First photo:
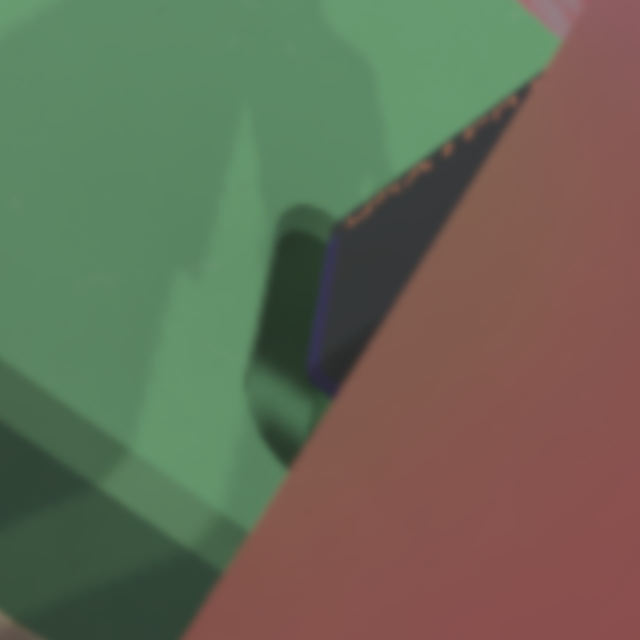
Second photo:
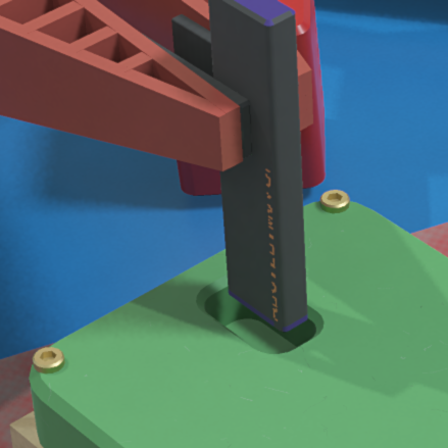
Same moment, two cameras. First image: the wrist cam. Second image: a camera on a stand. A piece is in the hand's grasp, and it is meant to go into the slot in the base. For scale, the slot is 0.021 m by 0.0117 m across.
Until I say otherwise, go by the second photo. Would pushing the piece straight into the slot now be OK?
Yes. It's lined up and straight, so slide it straight in.
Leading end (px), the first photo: [344, 323]
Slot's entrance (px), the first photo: [339, 352]
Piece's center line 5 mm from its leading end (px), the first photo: [397, 285]
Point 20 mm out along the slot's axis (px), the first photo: [557, 196]
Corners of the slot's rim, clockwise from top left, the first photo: [297, 200], [412, 292], [386, 524], [251, 425]
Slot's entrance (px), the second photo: [259, 311]
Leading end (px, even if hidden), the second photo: [267, 307]
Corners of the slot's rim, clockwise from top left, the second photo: [194, 298], [246, 269], [325, 324], [273, 355]
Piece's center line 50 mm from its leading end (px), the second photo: [254, 60]
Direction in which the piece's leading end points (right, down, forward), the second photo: [0.05, 0.75, 0.66]
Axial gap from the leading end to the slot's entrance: 1 mm
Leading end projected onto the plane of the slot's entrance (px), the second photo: [268, 313]
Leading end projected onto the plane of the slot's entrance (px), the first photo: [333, 331]
